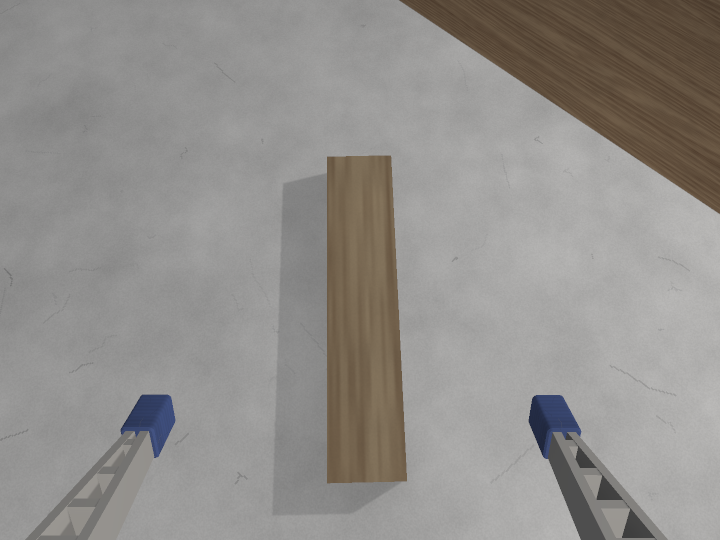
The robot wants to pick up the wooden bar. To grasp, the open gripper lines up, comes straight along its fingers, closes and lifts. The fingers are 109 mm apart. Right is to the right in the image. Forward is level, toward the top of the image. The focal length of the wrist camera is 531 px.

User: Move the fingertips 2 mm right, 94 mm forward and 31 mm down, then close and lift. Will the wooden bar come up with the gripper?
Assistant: No

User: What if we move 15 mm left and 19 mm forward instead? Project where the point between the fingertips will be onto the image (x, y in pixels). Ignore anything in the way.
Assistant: [303, 346]

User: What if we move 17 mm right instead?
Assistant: [407, 408]
